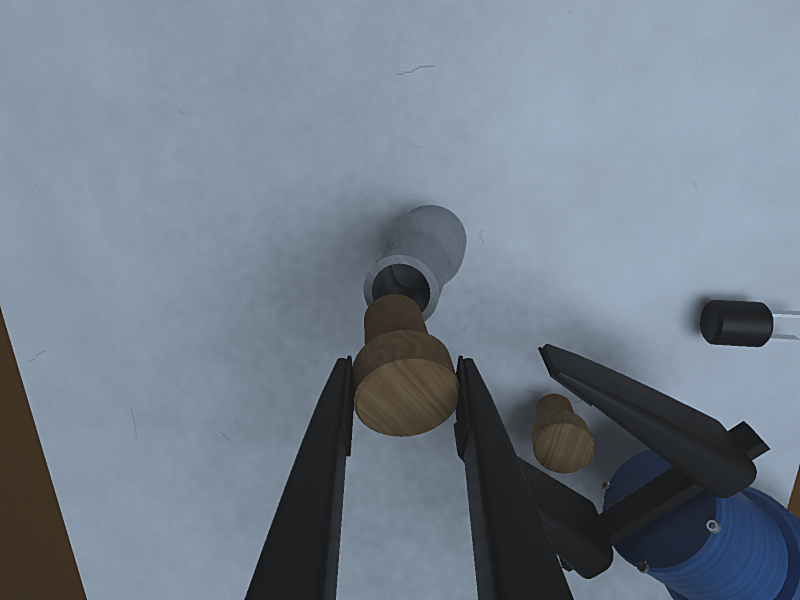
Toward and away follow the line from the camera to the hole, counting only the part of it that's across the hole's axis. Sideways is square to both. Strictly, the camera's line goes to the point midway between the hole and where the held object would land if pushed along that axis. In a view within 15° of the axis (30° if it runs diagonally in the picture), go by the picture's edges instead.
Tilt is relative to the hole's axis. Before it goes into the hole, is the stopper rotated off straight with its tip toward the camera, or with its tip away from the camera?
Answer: It's rotated with its tip toward the camera.
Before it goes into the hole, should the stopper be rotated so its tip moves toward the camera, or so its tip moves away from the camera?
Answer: It should be rotated so its tip moves away from the camera.
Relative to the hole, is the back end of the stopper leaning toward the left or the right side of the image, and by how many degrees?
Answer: Toward the right side, 22 degrees
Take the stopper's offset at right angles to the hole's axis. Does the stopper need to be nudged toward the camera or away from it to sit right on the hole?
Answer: Toward it
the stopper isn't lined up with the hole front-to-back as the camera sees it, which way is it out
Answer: back, away from the camera
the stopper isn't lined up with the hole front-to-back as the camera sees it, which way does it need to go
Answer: forward, toward the camera
